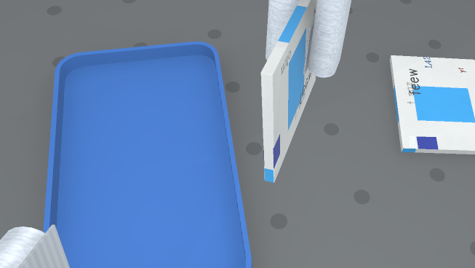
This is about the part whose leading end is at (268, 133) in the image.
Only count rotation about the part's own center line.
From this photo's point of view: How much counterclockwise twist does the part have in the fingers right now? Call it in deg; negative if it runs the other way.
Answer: 4

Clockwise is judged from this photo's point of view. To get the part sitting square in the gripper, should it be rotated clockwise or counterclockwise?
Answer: Clockwise

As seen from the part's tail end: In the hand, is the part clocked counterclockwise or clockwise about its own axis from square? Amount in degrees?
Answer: Clockwise, 4 deg

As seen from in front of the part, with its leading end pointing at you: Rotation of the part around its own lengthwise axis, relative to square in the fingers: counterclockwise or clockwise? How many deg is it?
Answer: Counterclockwise, 4 deg
